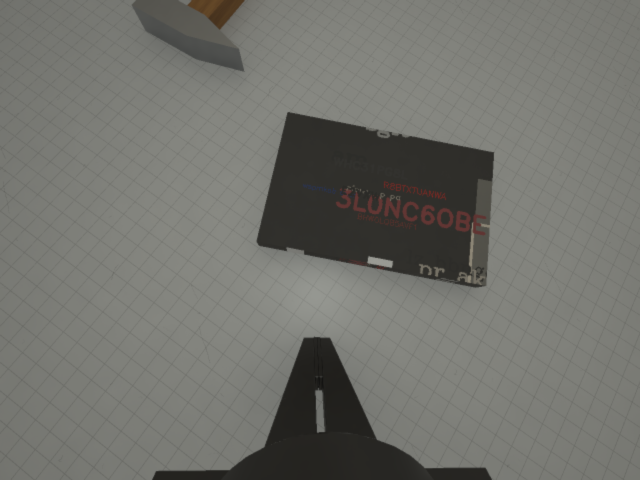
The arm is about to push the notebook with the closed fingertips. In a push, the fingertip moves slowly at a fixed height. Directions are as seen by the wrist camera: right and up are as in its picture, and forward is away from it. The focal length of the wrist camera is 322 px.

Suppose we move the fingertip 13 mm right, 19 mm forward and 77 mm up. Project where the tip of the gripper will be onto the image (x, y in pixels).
(337, 211)

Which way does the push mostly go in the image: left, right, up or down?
up

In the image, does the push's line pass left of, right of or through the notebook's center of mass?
Left of it

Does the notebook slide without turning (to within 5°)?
No.
